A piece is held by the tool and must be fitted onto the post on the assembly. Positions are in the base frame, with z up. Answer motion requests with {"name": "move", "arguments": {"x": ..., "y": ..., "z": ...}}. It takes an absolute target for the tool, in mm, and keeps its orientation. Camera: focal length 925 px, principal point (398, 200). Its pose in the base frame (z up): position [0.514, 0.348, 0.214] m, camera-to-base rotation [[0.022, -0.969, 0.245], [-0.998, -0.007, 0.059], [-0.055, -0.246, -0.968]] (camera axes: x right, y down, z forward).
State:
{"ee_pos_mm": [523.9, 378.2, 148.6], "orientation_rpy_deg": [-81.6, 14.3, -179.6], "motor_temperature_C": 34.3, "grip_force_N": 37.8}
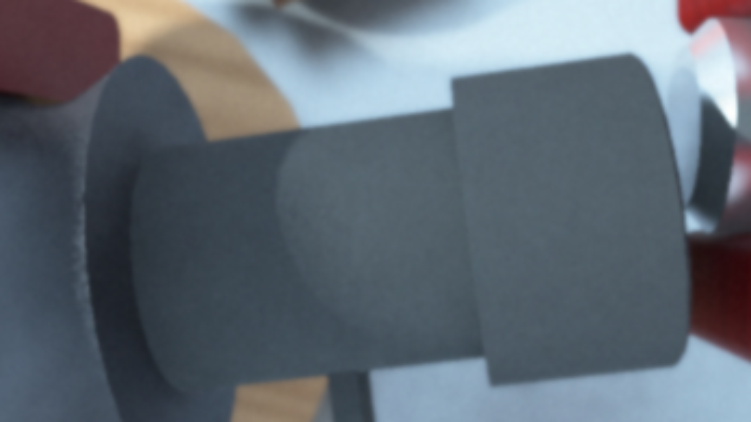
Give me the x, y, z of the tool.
[523.9, 378.2, 148.6]
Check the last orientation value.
[-81.6, 14.3, -179.6]
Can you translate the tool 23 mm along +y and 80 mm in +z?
{"name": "move", "arguments": {"x": 523.9, "y": 401.2, "z": 228.6}}
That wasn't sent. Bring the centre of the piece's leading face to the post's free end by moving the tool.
{"name": "move", "arguments": {"x": 529.7, "y": 375.9, "z": 148.9}}
